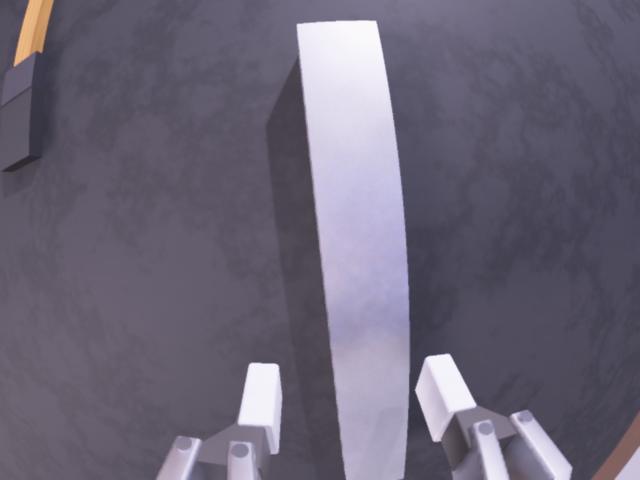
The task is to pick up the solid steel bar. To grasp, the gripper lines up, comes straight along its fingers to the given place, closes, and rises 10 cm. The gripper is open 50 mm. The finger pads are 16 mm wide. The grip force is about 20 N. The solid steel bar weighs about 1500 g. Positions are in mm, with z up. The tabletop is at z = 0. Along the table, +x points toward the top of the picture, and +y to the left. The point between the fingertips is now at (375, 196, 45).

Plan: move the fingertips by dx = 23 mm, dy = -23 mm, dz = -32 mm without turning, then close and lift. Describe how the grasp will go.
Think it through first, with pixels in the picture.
Open fingertips: (339, 293) and (447, 289)
Their height above the table: 13 mm
Way in: a finger hits the solid steel bar at (330, 335).
Answer: A finger hits the solid steel bar on the way in.
